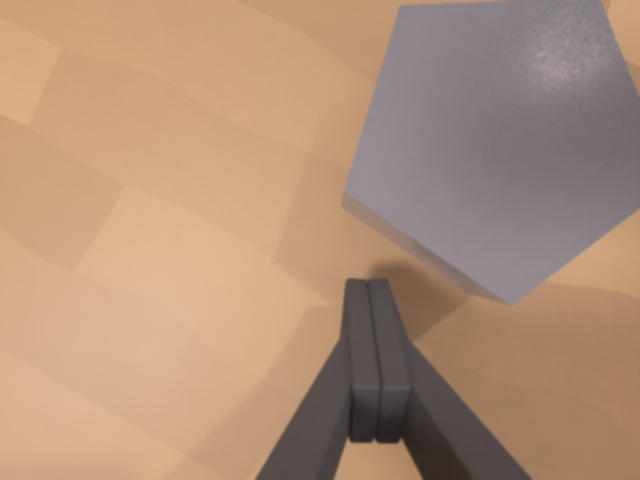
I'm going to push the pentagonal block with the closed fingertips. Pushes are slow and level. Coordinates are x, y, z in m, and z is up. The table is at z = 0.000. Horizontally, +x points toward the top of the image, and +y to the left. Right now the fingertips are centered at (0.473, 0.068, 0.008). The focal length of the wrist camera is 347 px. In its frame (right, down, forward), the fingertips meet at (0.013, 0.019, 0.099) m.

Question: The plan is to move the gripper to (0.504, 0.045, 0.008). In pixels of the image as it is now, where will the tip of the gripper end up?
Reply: (442, 196)

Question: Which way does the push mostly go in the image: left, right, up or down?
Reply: up

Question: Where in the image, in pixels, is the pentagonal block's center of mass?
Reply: (479, 151)

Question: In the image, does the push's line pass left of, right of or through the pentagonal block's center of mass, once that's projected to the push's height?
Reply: Through it

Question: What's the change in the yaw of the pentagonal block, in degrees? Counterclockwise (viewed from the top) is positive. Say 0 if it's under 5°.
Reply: 0

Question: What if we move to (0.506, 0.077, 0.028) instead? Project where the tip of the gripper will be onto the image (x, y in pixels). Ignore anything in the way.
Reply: (333, 176)

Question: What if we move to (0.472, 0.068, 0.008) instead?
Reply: (364, 309)

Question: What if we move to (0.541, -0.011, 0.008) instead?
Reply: (637, 68)

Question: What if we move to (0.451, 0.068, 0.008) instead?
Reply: (365, 381)
